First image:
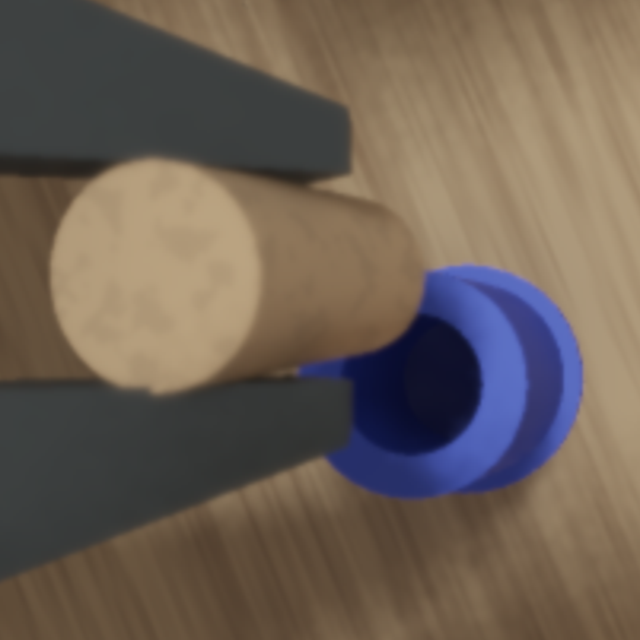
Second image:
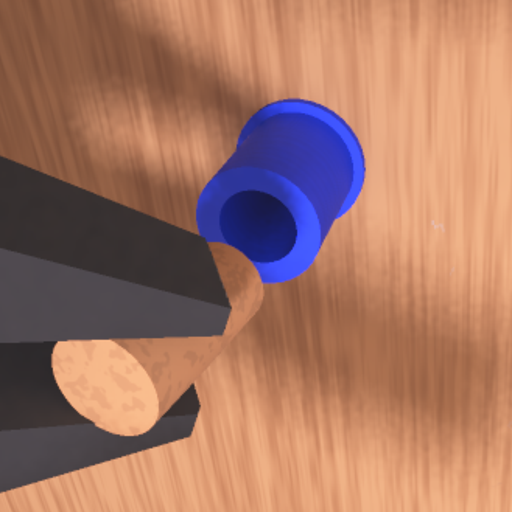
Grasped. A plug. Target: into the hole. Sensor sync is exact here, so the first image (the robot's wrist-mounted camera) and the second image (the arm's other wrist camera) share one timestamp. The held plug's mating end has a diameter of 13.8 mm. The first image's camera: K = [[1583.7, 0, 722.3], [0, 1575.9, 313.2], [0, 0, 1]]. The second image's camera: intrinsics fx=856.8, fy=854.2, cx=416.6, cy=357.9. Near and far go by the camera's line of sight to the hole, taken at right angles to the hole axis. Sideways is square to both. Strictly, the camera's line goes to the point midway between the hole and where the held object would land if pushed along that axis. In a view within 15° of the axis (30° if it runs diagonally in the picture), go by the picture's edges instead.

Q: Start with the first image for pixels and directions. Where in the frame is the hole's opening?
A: (411, 384)

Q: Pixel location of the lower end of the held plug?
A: (351, 275)

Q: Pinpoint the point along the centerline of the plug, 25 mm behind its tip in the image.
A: (175, 276)

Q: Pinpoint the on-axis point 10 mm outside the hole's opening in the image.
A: (387, 386)

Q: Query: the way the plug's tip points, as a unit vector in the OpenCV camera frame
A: [0.22, -0.03, 0.97]

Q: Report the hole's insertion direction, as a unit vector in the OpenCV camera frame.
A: [0.03, 0.02, 1.00]

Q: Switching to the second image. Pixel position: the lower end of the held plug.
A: (224, 281)

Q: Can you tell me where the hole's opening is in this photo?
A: (258, 227)

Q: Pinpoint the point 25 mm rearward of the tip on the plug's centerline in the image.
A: (117, 374)

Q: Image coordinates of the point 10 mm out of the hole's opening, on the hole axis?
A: (240, 253)

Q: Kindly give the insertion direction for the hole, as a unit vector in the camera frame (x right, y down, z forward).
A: [0.15, -0.57, 0.81]

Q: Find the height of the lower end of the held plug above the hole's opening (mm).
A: 32.4 mm

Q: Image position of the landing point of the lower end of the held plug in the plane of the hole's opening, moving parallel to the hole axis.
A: (286, 189)

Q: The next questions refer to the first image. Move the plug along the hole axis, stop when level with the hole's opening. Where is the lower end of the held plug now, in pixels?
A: (438, 290)

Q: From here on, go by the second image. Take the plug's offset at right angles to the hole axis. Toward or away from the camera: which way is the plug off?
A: Toward the camera

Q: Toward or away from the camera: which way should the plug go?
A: Away from the camera

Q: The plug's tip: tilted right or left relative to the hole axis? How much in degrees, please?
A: right, 10°

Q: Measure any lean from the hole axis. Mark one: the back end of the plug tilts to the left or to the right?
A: left

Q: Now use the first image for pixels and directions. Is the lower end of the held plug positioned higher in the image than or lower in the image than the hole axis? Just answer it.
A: higher

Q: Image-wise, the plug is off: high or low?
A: High
